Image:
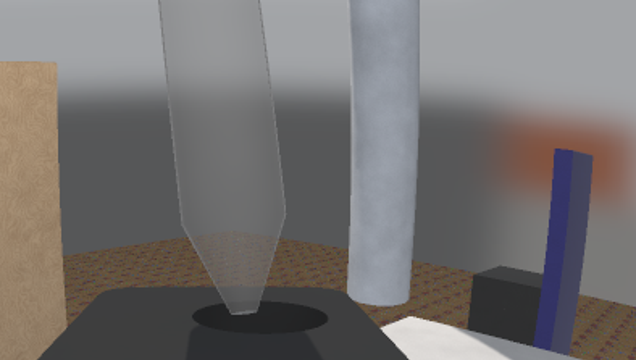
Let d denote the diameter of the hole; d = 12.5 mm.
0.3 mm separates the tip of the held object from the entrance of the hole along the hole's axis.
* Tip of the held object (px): x=243, y=312
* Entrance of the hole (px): x=260, y=315
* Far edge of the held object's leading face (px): x=244, y=311
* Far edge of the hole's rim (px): x=259, y=301
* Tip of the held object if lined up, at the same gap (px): x=260, y=312
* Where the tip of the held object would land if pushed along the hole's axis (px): x=243, y=316
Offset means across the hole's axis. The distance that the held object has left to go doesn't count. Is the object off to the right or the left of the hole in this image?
The left
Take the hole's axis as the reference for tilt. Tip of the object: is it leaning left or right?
Right.
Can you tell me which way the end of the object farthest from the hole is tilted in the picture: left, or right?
Left
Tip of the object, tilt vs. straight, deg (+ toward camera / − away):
7°
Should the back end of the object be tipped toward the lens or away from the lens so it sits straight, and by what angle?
Toward the lens, 7°
